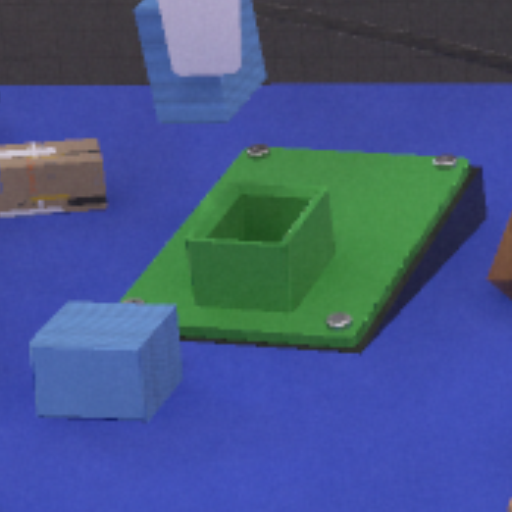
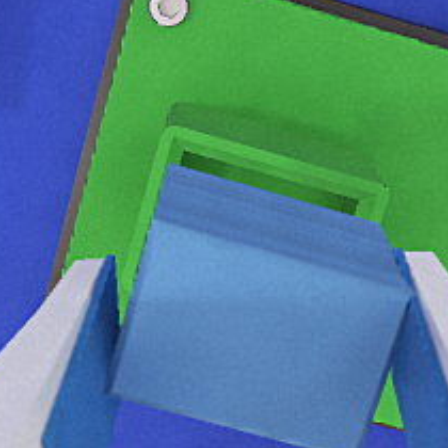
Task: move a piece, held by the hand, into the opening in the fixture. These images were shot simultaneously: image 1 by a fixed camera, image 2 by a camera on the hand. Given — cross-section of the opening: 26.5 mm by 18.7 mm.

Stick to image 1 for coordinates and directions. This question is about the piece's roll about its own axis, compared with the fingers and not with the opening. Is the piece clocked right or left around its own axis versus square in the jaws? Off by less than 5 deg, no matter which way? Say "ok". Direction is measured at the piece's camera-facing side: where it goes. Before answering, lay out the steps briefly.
Across its leading end, its midline runs from (182, 102) to (245, 102)
Square in the fingers, that would run from (179, 107) to (247, 98)
So it's rolled about 18° left
Answer: Left
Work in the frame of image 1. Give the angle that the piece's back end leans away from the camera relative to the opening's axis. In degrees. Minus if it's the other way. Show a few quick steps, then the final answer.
If it were straight, the piece would be seen about 67° from end-on
It's seen about 69° from end-on
Its back end leans 69 - 67 = 2° away from the camera, so its leading end points towards the camera
Answer: 2
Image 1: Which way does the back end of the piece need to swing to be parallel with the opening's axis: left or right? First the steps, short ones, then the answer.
Leading end at (213, 102)
10 mm back along its center line: (205, 62)
If it were straight, that would be at (207, 62)
The difference has a component of 2.4 px left
At about 4.31 px/mm, that's 2.4 / 4.31 = 0.6 mm
Its back end leans asin(0.6 / 10) = 3° that way, so its leading end points right
Answer: Right
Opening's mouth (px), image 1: (257, 212)
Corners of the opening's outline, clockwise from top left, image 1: (239, 187), (311, 191), (275, 238), (201, 234)
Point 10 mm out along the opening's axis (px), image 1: (252, 174)
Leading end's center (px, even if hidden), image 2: (252, 261)
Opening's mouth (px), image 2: (254, 238)
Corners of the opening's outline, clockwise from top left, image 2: (182, 153), (360, 203), (322, 319), (149, 273)
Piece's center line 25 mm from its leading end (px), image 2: (257, 333)
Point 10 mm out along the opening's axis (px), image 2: (254, 261)
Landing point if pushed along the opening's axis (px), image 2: (252, 194)
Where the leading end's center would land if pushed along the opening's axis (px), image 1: (229, 214)
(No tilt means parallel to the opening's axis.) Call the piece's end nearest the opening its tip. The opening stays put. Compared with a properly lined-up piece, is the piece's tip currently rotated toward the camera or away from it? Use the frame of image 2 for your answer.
The tip is rotated 3° away from the camera.
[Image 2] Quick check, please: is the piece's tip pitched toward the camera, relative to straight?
No
